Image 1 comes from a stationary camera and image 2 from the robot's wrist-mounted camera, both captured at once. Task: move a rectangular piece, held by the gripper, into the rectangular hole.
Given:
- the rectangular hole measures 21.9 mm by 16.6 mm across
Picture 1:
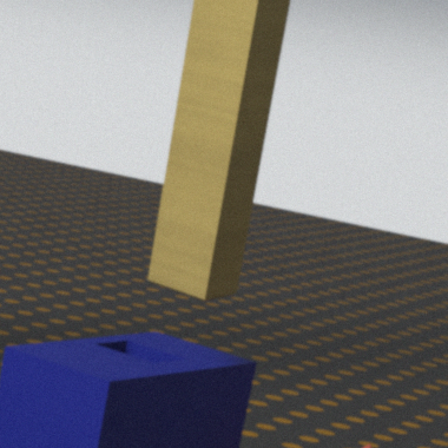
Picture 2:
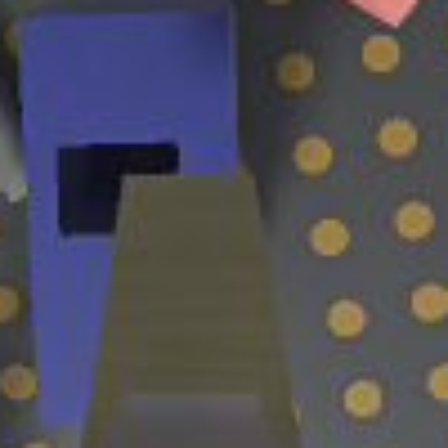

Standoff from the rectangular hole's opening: 22 mm
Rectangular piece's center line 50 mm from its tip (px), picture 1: (221, 116)
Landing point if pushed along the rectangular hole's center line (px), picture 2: (194, 189)
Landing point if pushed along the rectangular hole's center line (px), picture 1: (177, 363)
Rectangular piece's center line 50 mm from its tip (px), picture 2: (190, 344)
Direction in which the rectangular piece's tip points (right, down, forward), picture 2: [-0.01, -0.22, 0.98]
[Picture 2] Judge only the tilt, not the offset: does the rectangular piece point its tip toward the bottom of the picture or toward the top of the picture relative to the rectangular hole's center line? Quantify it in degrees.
Up, 5.5 degrees
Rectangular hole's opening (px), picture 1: (140, 351)
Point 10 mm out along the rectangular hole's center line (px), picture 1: (146, 318)
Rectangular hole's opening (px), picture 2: (118, 189)
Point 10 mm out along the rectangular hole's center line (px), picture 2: (112, 201)
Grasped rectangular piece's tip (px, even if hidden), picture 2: (189, 217)
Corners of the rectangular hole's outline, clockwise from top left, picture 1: (94, 343), (127, 340), (186, 359), (154, 362)
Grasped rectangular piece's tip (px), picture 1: (191, 289)
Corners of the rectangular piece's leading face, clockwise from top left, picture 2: (129, 177), (247, 176), (247, 256), (131, 257)
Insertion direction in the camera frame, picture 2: [0.04, -0.13, 0.99]
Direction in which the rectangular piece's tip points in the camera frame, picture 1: [-0.10, 0.93, 0.36]
